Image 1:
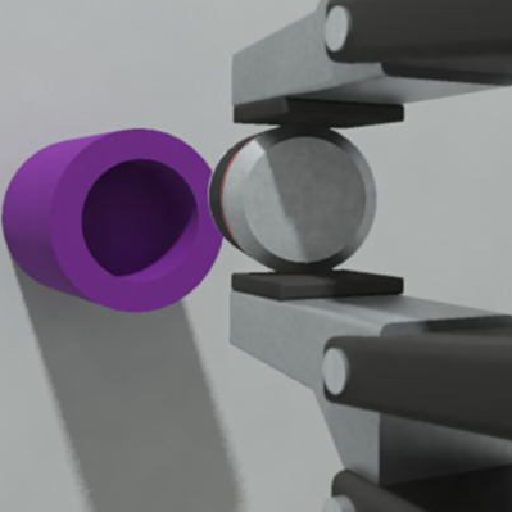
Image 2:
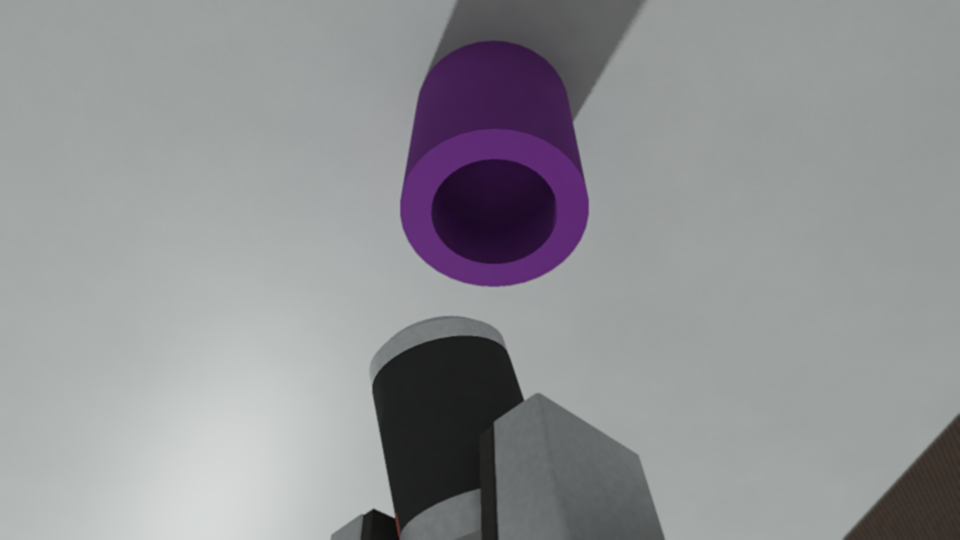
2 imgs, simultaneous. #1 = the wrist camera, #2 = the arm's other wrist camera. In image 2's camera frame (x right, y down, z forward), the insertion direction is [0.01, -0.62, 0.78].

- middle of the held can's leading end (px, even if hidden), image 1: (268, 195)
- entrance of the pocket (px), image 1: (141, 220)
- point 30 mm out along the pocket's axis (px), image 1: (203, 224)
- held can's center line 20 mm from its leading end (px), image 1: (288, 197)
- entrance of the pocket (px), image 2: (494, 214)
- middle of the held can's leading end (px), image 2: (435, 349)
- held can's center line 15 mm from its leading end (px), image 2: (458, 439)
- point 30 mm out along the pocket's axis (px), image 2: (496, 320)
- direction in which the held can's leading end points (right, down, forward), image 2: [-0.25, -0.75, 0.61]
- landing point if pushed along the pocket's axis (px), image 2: (446, 206)
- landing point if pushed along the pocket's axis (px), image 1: (179, 195)
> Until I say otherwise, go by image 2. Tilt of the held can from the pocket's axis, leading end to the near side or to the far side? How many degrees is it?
near side, 12°
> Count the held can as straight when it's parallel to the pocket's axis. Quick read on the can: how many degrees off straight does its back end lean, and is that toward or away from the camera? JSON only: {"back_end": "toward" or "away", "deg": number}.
{"back_end": "away", "deg": 12}
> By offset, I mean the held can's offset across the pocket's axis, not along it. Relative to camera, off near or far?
Near
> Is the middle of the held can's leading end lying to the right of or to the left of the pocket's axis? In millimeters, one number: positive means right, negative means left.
-9.2
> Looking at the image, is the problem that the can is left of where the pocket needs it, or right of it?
It's left of it.
